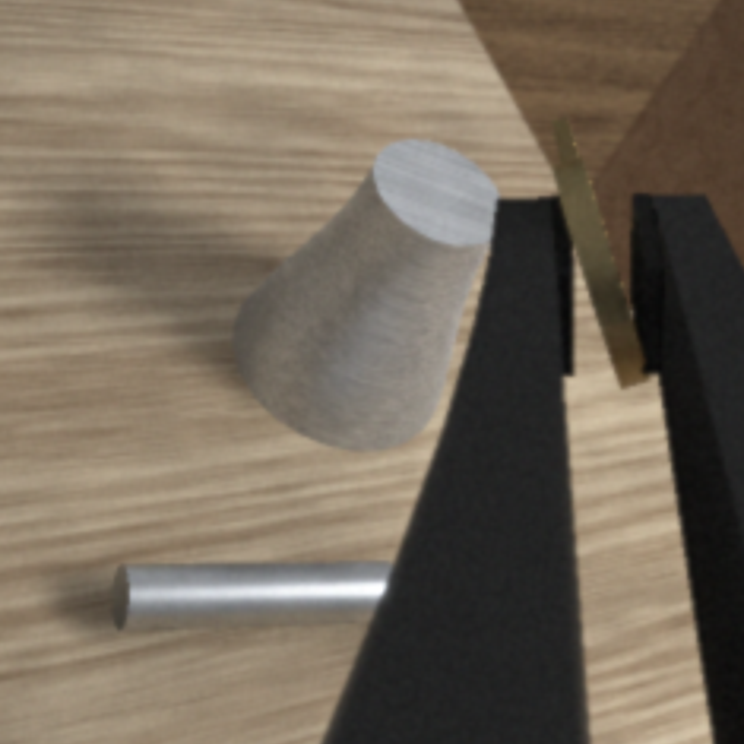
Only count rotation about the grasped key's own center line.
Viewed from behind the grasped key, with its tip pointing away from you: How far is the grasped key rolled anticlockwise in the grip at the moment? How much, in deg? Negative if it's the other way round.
17

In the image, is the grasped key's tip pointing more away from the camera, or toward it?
away

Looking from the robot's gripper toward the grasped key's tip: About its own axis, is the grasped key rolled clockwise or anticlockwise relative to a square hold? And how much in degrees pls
17 deg anticlockwise

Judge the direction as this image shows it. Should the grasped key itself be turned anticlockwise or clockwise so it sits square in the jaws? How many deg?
17 deg clockwise
